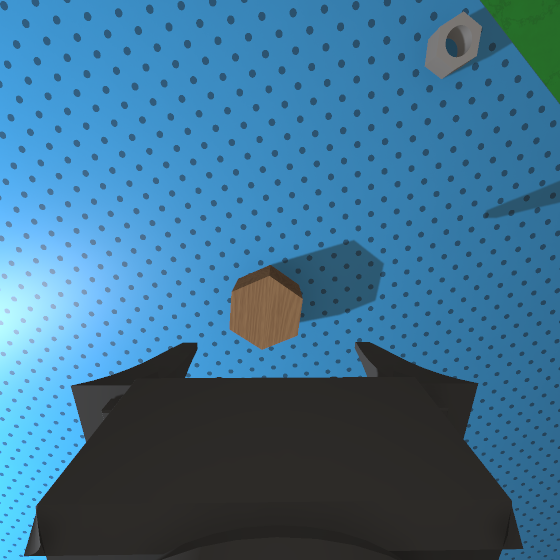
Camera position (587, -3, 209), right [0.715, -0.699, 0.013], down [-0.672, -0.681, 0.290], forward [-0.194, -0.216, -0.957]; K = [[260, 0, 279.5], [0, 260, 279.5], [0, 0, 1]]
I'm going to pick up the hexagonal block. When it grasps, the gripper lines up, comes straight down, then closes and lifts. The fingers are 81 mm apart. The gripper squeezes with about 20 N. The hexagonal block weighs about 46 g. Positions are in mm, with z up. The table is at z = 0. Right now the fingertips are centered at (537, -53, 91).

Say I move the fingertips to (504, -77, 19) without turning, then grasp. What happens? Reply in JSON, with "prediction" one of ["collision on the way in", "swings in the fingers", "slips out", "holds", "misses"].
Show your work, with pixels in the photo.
Open fingertips: (218, 342) and (317, 341)
Their height above the table: 19 mm
Way in: clear.
The fingers overlap it by 14 mm from their tips.
They meet a corner or a slope.
That's too steep for friction to hold.
Answer: {"prediction": "slips out"}

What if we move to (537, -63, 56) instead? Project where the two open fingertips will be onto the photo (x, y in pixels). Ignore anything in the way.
(224, 326) and (348, 325)

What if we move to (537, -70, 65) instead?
(229, 339) and (359, 339)

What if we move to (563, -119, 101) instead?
(323, 404) and (480, 403)

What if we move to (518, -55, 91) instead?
(176, 370) and (329, 369)
